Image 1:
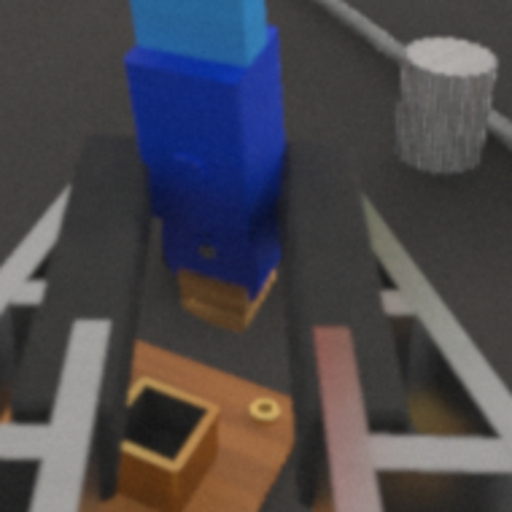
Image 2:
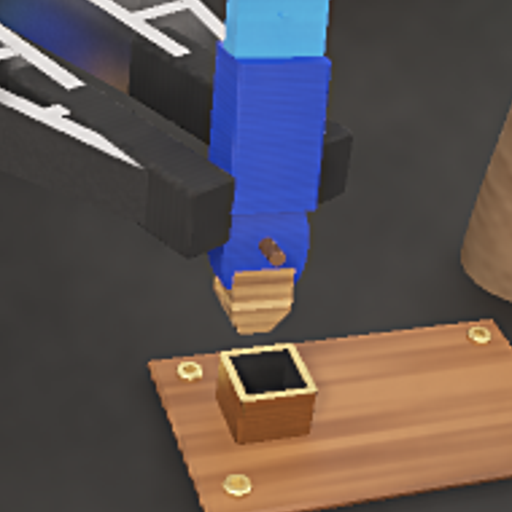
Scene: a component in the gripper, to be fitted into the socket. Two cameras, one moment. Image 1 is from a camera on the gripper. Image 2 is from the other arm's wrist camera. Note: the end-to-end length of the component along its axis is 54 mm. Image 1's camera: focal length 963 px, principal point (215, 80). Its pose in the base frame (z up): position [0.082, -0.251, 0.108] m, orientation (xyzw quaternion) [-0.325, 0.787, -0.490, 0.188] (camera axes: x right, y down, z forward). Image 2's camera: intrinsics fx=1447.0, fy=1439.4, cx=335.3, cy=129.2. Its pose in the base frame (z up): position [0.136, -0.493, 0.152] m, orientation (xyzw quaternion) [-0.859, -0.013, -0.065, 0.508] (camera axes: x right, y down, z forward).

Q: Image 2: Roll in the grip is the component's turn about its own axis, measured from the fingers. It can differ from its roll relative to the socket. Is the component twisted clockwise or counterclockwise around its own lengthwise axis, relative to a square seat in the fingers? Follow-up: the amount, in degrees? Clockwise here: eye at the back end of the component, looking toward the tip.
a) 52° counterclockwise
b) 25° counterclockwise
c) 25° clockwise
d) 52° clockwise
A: c
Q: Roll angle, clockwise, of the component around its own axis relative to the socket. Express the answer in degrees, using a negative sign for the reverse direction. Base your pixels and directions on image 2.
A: 0
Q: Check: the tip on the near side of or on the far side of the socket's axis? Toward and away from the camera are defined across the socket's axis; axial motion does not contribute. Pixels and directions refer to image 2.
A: Near side
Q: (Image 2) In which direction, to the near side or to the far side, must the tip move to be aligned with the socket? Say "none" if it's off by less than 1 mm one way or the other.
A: Far side
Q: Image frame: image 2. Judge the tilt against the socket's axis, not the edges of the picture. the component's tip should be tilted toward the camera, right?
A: no
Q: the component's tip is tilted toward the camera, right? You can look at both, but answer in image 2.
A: yes
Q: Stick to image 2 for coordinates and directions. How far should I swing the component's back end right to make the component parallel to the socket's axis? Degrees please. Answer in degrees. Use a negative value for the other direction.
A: 2
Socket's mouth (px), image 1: (158, 421)
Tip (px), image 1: (232, 315)
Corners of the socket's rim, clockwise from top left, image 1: (145, 384), (209, 409), (173, 462), (106, 433)
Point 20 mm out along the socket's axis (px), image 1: (158, 302)
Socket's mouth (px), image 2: (268, 371)
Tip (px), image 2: (249, 325)
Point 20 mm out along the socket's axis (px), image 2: (281, 265)
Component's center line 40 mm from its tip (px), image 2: (272, 62)
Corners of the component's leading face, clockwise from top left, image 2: (230, 320), (259, 317), (269, 331), (239, 334)
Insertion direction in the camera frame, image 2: [-0.12, 0.87, 0.47]
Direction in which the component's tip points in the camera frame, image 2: [-0.10, 0.94, 0.31]
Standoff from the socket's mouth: 15 mm
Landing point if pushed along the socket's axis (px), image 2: (239, 407)
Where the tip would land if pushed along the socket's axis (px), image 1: (229, 402)
